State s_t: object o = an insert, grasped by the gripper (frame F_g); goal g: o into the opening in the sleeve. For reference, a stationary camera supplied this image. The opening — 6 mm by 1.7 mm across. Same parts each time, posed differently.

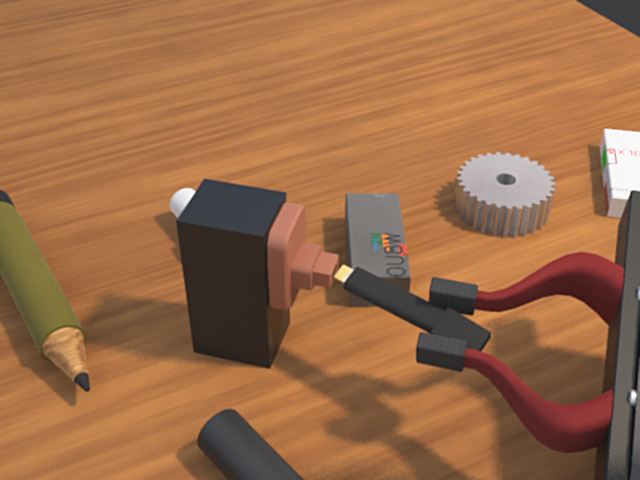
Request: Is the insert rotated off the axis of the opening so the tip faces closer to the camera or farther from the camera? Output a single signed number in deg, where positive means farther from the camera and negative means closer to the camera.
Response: 16
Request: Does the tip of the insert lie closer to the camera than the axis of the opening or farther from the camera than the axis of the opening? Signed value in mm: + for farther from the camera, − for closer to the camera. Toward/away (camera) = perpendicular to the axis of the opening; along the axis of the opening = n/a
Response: 0.1
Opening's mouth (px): (334, 271)

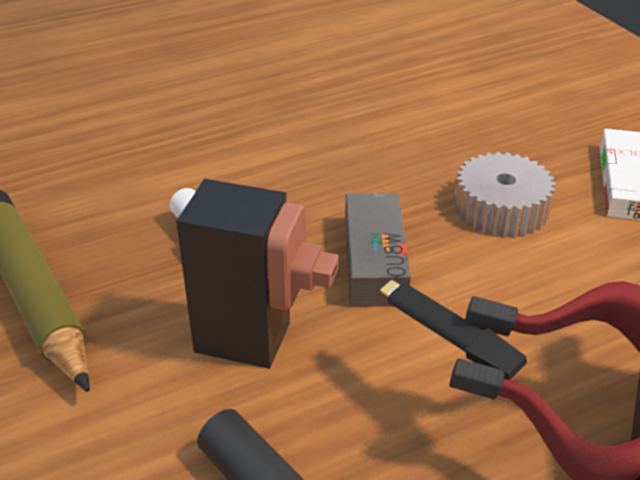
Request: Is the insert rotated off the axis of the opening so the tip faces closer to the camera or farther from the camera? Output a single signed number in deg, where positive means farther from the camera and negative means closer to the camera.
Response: 28
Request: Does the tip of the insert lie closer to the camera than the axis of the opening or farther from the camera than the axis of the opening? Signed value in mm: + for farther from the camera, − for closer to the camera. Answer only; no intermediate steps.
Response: 4.8
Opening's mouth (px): (334, 271)
